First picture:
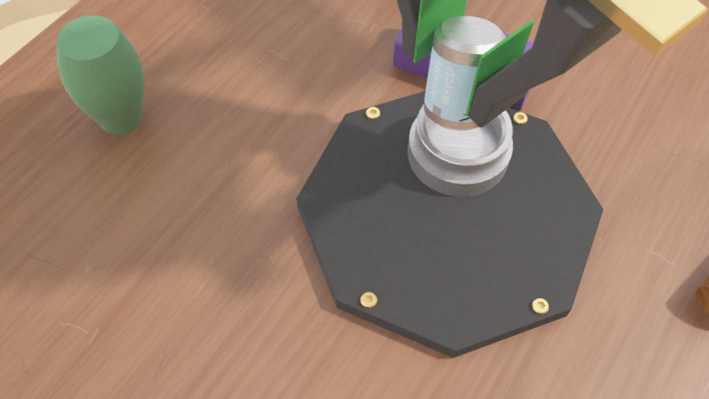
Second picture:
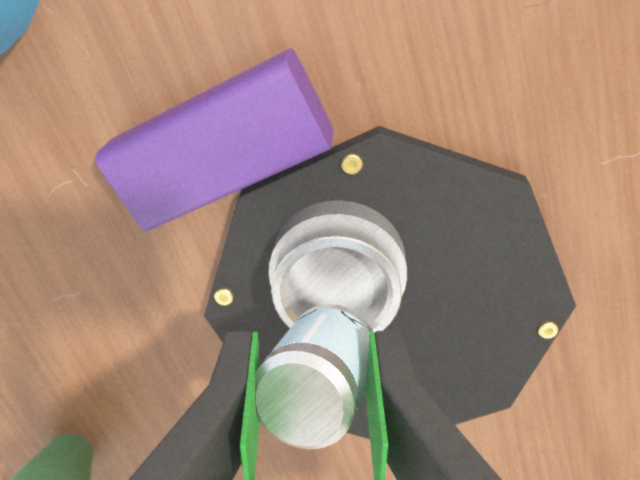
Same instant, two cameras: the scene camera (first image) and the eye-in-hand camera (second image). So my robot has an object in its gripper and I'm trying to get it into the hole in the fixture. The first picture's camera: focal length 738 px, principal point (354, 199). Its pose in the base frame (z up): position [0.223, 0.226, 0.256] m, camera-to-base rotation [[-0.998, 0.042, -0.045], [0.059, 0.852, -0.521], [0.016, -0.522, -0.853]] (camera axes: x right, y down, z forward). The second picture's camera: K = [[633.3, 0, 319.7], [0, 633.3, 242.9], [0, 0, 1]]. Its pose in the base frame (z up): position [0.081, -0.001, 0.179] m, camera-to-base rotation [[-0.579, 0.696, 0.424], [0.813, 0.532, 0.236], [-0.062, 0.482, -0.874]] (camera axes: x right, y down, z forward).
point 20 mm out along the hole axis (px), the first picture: (472, 92)
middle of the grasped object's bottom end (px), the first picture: (455, 114)
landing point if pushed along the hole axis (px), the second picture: (337, 316)
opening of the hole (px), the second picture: (336, 294)
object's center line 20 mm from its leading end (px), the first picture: (464, 67)
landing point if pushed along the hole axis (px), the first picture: (451, 135)
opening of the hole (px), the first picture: (464, 125)
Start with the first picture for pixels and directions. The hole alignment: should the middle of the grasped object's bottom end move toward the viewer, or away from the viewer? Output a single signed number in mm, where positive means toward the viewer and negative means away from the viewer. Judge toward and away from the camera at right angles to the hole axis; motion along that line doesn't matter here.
-6.3
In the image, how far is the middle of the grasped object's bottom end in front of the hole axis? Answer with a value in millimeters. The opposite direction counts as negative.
+6.3
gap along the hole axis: 13.0 mm
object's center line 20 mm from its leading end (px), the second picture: (316, 376)
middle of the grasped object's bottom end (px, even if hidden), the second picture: (335, 343)
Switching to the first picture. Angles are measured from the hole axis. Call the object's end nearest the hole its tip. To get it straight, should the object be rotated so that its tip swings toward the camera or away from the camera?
Away from the camera
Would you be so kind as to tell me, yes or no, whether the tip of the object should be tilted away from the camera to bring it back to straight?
Yes
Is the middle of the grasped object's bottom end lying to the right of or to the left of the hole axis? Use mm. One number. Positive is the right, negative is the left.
-4.2
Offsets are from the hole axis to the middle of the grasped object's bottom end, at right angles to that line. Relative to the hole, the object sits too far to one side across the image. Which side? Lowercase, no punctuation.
left
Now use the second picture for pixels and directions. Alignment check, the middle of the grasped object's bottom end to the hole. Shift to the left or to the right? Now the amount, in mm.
0.8 mm left
